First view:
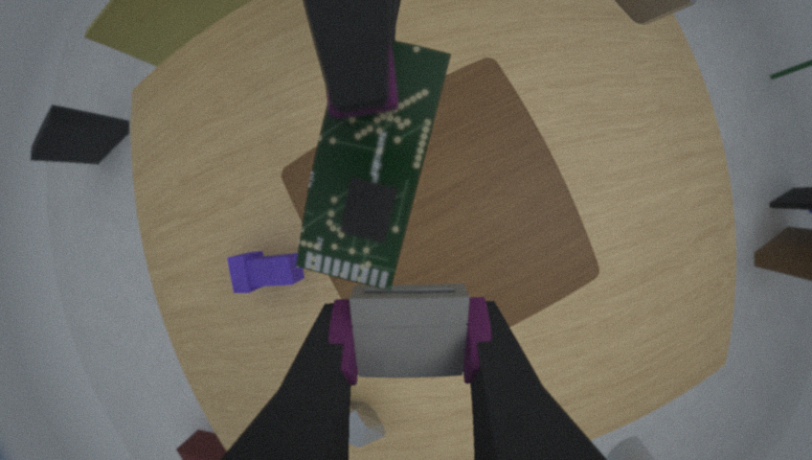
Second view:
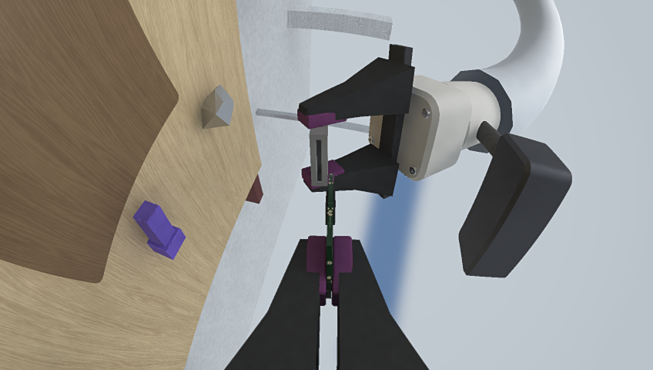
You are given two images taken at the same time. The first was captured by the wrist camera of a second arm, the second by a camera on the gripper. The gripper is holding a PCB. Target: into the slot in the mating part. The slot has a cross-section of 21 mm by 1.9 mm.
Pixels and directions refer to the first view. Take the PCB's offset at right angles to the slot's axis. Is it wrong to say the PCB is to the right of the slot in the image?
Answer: Yes

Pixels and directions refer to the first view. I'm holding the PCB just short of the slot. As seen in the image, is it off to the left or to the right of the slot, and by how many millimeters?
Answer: To the left, 14 mm

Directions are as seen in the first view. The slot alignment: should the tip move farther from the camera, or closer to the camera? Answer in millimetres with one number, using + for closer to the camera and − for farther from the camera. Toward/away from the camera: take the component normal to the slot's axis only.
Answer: -4

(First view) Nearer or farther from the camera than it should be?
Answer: nearer

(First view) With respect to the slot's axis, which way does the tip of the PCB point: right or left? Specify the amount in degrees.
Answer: 15° left

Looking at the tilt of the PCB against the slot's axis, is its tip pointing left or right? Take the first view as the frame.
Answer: left

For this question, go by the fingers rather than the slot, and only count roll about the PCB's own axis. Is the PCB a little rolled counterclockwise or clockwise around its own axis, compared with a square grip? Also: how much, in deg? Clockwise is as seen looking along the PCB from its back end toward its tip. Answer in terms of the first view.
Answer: 0°

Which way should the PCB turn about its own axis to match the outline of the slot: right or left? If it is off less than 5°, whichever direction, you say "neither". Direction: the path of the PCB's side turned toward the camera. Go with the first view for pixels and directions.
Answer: neither
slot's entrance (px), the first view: (409, 291)
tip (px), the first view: (342, 277)
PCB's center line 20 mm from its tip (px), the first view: (362, 183)
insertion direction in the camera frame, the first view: [0.02, 0.97, 0.24]
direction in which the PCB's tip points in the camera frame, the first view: [-0.24, 0.94, 0.22]
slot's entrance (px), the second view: (319, 162)
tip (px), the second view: (330, 195)
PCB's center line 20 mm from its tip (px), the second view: (330, 218)
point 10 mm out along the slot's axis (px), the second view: (317, 175)
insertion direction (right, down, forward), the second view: [0.02, -0.62, 0.78]
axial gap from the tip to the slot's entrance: 6 mm
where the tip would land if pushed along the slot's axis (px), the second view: (330, 187)
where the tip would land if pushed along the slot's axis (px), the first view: (345, 301)

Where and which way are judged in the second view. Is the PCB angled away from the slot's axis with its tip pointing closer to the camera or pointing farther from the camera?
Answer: farther

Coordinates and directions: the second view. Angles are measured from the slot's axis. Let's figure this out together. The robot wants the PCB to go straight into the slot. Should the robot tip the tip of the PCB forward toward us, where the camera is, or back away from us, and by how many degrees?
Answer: Forward toward us, 15 degrees.
